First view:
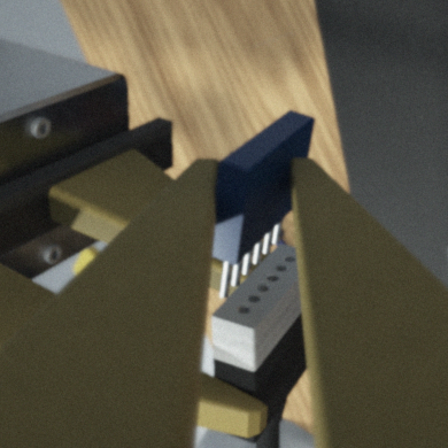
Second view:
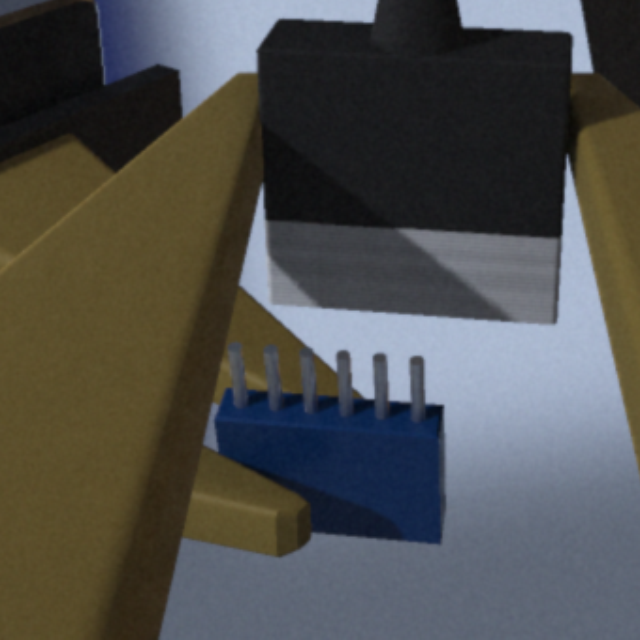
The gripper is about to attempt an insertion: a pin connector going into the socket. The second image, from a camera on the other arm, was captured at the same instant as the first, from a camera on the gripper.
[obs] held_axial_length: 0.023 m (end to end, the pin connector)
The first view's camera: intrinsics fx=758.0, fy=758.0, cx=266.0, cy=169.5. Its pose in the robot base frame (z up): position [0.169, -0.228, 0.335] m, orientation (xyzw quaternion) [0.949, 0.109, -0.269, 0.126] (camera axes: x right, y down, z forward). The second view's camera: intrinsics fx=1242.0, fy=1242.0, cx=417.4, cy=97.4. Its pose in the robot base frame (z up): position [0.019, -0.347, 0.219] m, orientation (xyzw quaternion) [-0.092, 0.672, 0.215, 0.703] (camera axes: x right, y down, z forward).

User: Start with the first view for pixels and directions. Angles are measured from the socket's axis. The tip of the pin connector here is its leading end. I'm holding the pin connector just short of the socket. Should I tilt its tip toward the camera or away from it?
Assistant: Toward the camera.

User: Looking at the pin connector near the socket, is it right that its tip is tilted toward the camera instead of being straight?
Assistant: No

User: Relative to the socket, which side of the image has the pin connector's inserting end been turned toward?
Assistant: Left

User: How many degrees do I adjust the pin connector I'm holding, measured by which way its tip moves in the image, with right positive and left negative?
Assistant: 7°

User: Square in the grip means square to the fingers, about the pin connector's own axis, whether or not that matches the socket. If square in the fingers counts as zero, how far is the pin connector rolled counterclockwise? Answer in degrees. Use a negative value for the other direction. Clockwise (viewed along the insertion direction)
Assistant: -27

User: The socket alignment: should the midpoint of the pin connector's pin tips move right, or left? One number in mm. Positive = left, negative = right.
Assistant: -2.7

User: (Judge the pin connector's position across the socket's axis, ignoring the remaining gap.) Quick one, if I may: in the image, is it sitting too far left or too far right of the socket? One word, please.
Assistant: left

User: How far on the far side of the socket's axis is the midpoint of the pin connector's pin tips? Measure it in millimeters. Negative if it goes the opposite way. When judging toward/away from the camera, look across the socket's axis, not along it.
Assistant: -8.5

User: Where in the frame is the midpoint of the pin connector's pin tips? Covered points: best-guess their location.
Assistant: (251, 267)

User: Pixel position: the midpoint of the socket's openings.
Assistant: (268, 282)

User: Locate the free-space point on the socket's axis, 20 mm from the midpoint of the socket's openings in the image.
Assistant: (268, 177)

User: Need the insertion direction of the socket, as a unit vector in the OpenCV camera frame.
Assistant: [0.00, 0.91, 0.42]

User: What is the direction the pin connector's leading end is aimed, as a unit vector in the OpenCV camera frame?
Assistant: [-0.13, 0.87, 0.47]

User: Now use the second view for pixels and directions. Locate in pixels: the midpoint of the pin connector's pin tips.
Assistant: (324, 353)

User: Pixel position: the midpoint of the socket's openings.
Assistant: (415, 290)

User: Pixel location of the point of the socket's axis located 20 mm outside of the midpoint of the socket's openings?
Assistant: (414, 469)

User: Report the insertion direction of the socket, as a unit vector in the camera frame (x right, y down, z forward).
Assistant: [0.01, -0.92, -0.39]

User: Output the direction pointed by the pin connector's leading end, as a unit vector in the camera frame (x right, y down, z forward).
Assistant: [-0.02, -0.86, -0.51]

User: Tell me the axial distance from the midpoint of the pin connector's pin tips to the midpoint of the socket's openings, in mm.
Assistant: 8.5 mm

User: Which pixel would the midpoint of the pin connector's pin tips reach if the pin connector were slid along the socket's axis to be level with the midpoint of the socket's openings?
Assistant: (322, 275)

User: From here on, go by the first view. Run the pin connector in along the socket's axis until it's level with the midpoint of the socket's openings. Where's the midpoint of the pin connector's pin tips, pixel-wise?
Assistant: (251, 311)

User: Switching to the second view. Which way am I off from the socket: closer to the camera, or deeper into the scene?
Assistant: Deeper into the scene.

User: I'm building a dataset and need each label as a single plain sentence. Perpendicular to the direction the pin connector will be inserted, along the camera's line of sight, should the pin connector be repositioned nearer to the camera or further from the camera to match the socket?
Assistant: It should be repositioned nearer to the camera.
